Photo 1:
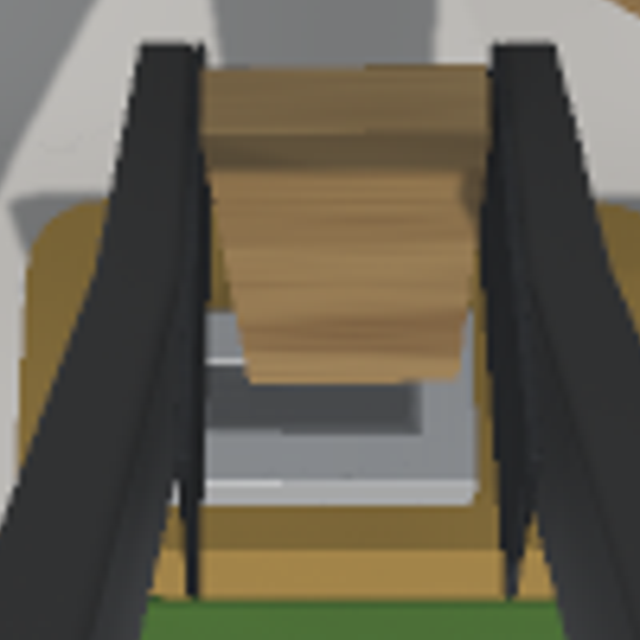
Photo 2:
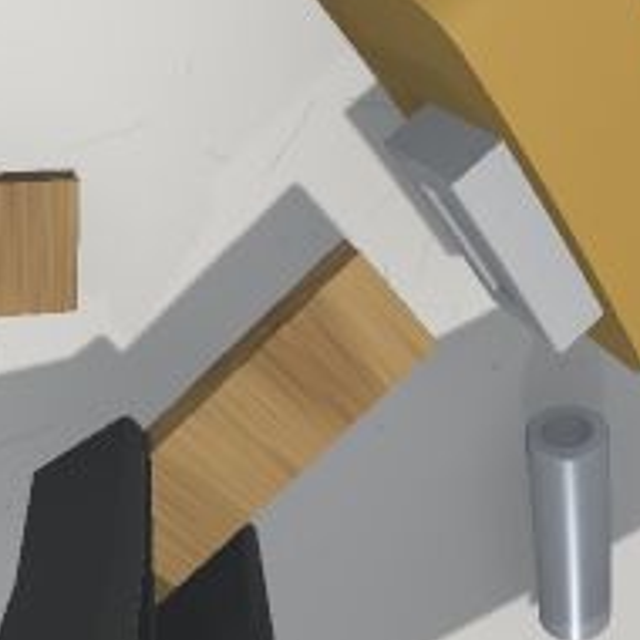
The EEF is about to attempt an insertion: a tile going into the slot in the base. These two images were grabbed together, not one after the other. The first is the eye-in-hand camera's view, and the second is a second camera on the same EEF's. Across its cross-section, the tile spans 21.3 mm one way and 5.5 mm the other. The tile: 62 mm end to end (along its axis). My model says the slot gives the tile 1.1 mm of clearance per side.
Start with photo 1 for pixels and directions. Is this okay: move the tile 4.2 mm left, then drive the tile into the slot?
No. Swing the tile's tail end 2° right, pivoting on its tip. Then make that move, and push it straight in.
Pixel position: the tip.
[353, 358]
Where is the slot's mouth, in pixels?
[311, 396]
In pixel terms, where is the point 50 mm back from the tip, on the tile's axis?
[347, 162]
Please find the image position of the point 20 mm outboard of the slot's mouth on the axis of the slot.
[313, 338]
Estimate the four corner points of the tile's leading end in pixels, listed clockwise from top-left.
[249, 334], [456, 331], [457, 381], [249, 384]
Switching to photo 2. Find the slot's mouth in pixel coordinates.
[474, 249]
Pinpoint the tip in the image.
[392, 291]
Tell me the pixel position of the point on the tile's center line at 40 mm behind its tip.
[195, 479]
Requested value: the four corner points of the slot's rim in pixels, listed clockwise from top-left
[423, 186], [449, 203], [521, 310], [494, 290]
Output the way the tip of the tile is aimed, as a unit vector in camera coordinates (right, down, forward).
[0.70, -0.67, -0.25]
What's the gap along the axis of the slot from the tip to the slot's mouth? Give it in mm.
13.6 mm
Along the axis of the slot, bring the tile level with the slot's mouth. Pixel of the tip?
[460, 230]
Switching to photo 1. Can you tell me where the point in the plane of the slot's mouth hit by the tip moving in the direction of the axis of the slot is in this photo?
[349, 396]
